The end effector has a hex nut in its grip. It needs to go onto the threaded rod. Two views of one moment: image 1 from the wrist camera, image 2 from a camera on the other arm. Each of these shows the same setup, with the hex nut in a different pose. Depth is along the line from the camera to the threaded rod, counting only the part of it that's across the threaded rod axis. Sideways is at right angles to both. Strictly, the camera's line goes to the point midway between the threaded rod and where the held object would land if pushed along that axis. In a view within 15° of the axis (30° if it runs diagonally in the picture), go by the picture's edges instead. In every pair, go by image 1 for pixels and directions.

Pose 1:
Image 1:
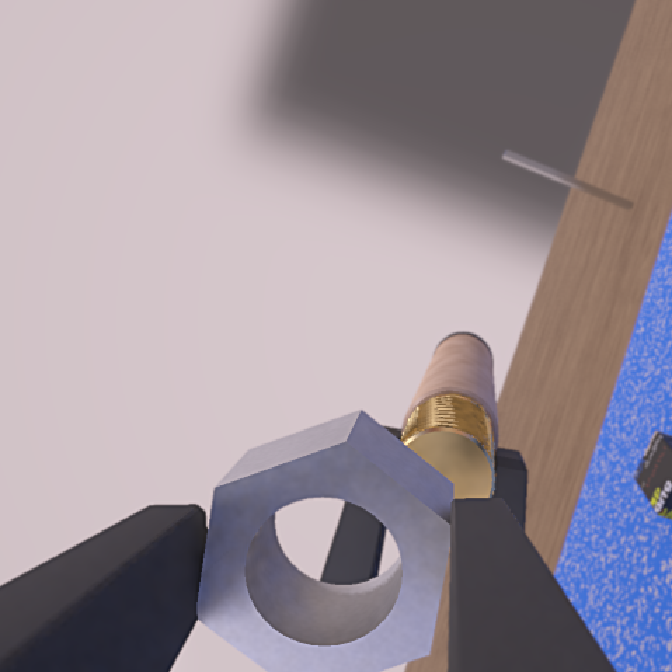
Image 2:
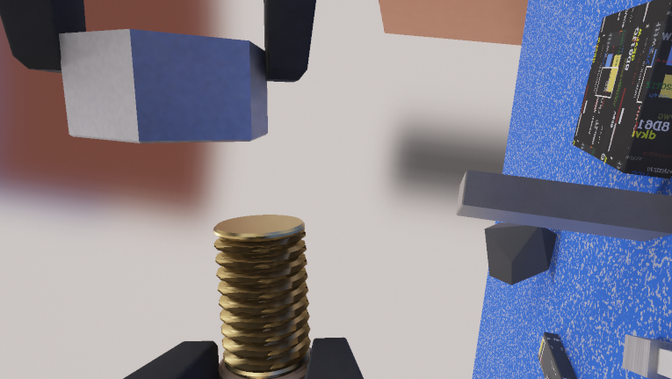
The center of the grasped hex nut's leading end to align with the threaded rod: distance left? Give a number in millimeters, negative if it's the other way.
-11
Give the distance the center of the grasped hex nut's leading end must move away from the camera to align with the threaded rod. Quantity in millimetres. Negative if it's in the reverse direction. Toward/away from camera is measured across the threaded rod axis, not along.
-4
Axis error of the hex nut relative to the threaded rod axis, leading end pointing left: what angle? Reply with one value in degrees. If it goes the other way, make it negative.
3

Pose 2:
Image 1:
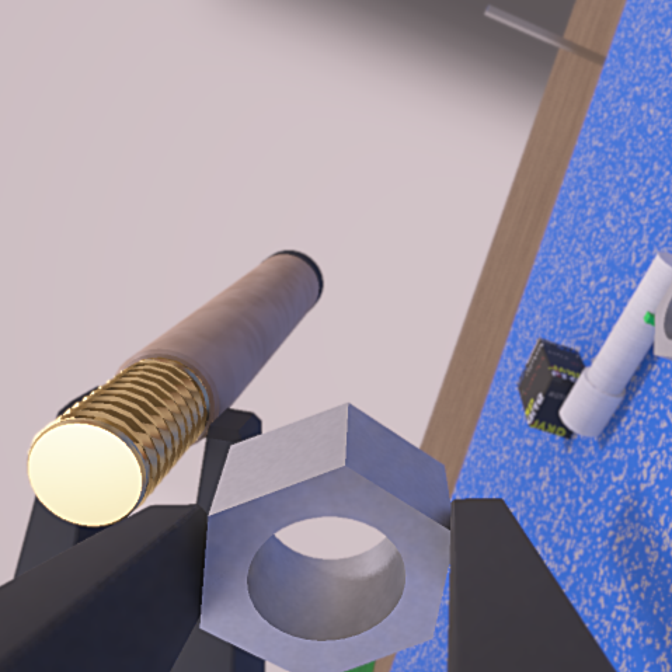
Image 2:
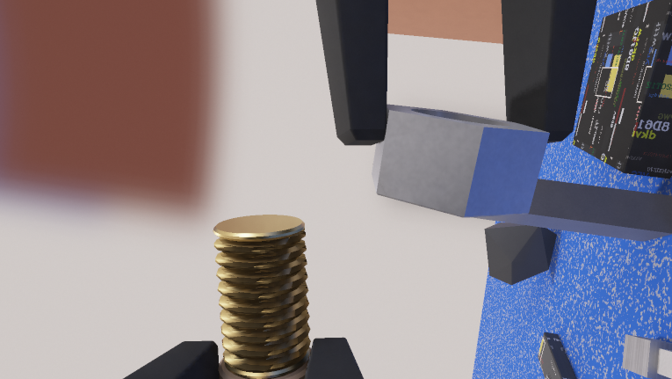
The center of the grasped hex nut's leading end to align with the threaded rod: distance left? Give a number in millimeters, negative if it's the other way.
28
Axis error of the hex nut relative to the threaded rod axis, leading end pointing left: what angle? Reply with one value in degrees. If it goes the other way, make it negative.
10

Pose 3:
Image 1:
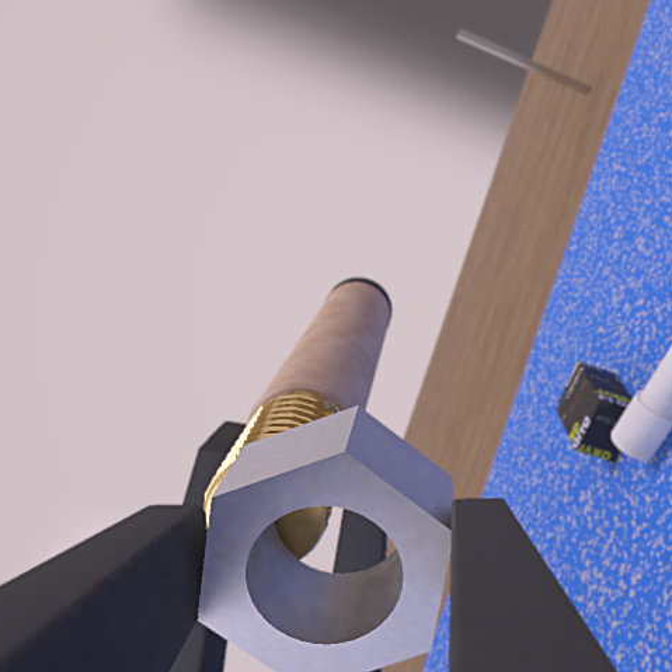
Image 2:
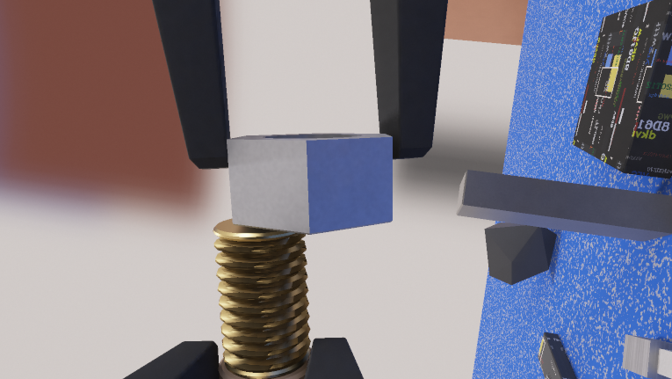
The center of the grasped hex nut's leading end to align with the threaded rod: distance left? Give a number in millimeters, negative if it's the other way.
9
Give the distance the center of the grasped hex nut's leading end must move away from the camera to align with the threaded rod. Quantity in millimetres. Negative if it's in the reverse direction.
4
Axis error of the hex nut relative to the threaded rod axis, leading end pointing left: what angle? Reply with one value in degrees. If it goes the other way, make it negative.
0

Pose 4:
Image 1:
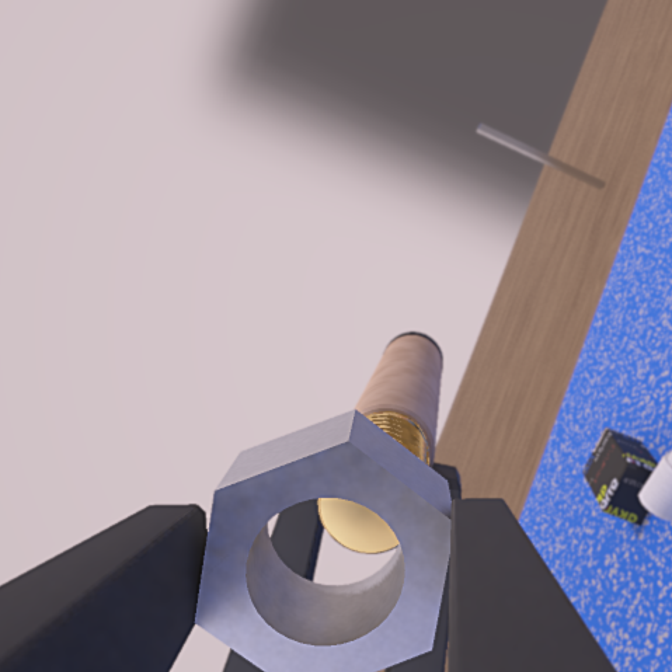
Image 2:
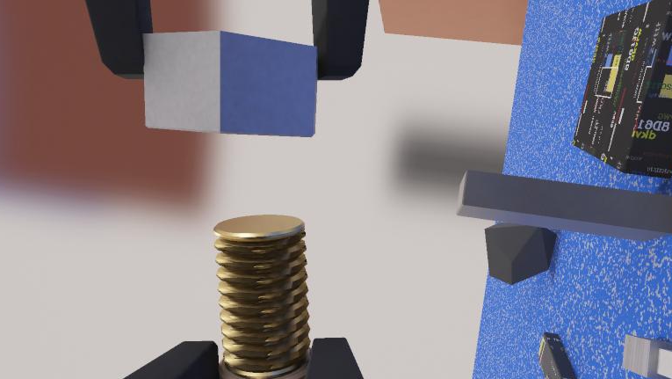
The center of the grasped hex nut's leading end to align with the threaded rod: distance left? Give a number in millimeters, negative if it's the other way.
-4
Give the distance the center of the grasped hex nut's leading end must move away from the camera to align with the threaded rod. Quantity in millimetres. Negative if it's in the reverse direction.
3
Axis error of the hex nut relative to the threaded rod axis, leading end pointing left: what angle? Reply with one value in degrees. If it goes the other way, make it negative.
4

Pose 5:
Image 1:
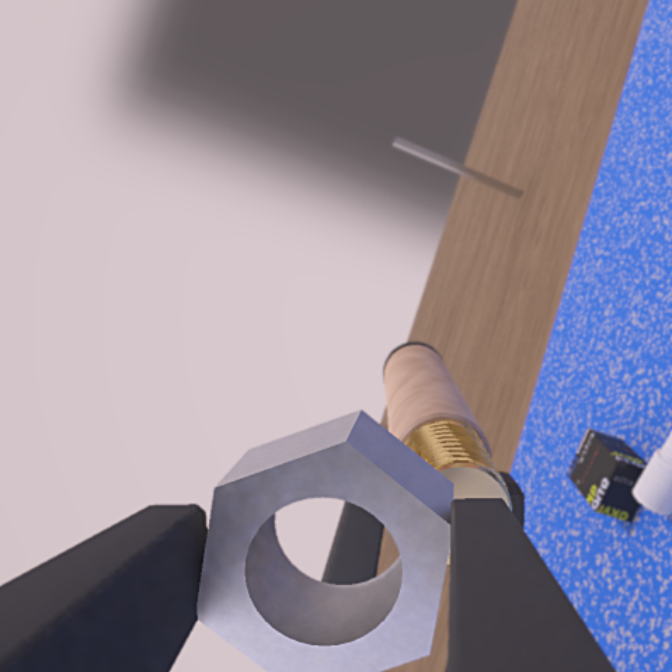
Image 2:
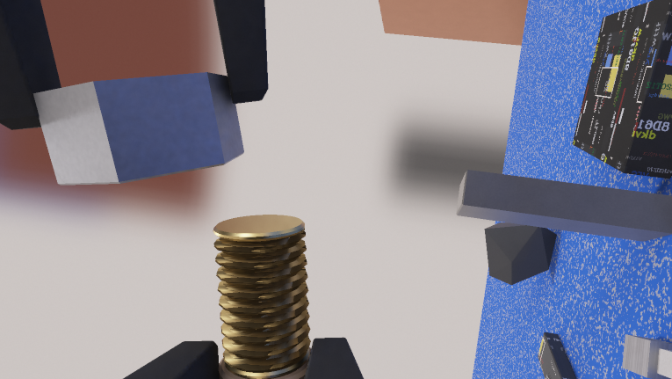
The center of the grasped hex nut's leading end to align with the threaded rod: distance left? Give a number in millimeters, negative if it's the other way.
-15
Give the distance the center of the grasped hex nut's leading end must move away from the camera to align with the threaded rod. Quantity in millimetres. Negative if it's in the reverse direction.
5
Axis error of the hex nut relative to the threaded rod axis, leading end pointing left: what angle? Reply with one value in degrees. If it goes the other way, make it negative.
-6

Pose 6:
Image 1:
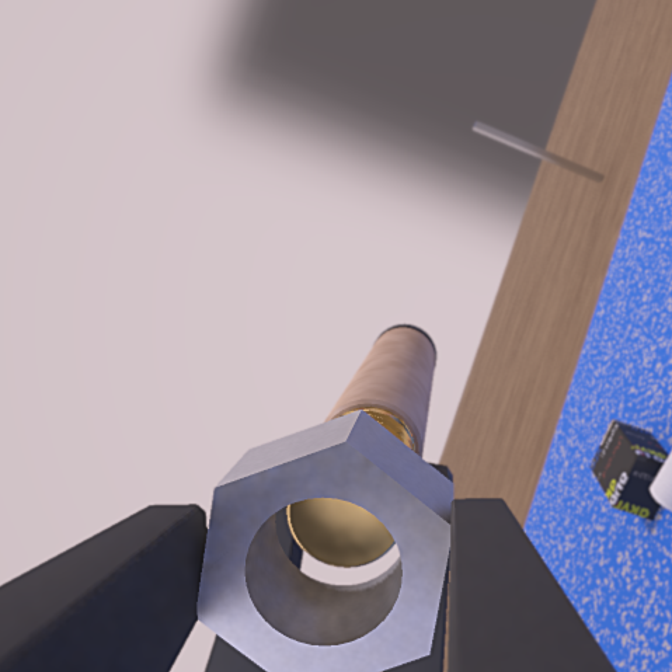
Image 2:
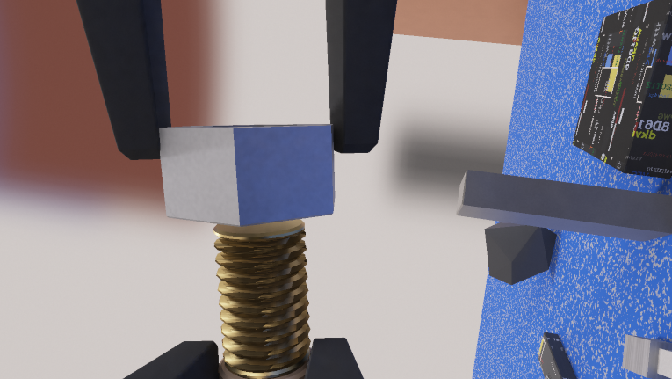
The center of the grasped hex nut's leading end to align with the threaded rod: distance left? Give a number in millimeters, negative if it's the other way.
0
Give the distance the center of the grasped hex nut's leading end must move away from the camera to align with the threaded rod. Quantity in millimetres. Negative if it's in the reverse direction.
0
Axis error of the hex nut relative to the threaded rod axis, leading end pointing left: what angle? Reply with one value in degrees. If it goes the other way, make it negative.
0
